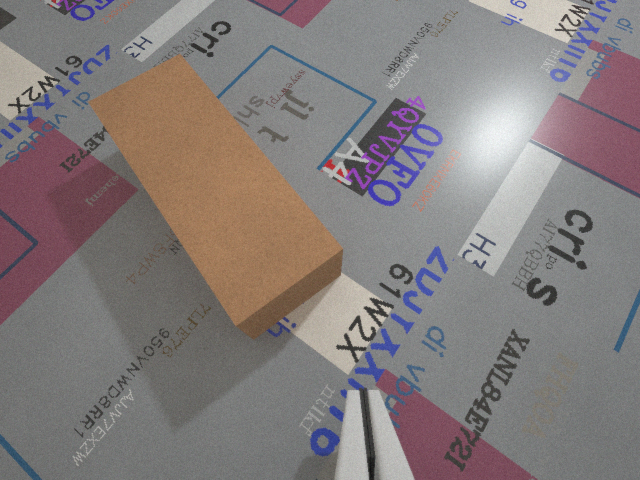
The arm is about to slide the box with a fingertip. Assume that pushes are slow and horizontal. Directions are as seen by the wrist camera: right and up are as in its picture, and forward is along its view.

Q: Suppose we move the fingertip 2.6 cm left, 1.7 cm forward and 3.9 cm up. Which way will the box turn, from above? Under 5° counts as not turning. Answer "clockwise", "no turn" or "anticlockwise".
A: no turn

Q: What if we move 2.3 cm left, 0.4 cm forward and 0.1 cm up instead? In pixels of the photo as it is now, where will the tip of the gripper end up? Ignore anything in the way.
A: (289, 393)
